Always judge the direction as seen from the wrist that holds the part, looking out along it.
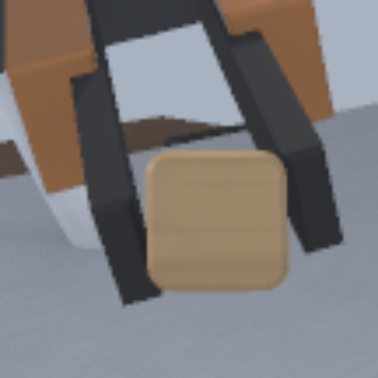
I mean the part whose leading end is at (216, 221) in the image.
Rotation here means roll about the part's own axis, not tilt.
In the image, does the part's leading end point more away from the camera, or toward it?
Toward
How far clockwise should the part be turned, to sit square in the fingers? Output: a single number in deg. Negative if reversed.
15
